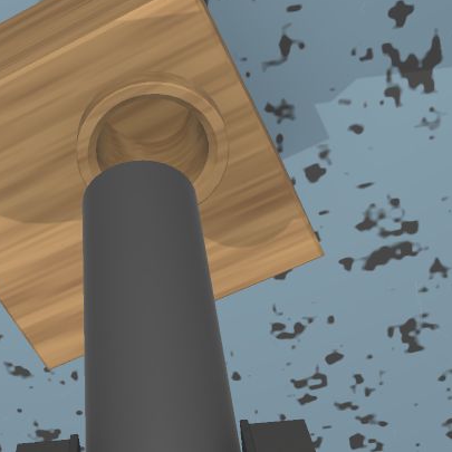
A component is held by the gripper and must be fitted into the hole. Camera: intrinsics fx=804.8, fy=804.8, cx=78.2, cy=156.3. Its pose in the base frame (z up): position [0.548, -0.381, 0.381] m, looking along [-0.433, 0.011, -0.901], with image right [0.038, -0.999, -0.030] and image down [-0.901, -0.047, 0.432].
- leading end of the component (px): [139, 204]
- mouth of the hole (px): [152, 154]
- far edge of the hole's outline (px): [157, 203]
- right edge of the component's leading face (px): [196, 198]
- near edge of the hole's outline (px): [147, 102]
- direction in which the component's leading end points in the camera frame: [-0.01, -0.64, 0.77]
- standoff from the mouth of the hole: 13.1 mm
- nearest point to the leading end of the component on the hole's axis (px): [155, 180]

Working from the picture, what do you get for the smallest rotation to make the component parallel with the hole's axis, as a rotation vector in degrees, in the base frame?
[-3, 14, 0]

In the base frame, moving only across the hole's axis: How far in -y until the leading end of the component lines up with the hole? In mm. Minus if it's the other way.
3.2

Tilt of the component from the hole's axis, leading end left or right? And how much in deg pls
left, 0.3°

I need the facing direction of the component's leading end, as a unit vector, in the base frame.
[0.25, 0.04, -0.97]

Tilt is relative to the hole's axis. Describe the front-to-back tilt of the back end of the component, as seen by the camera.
Leaning away from the camera

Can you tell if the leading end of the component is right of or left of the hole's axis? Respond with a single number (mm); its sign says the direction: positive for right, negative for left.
-4.1

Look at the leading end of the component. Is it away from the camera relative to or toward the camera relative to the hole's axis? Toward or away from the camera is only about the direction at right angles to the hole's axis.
away

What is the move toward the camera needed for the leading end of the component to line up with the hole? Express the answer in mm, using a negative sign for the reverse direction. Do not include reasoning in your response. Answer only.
5.5
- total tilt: 14.5°
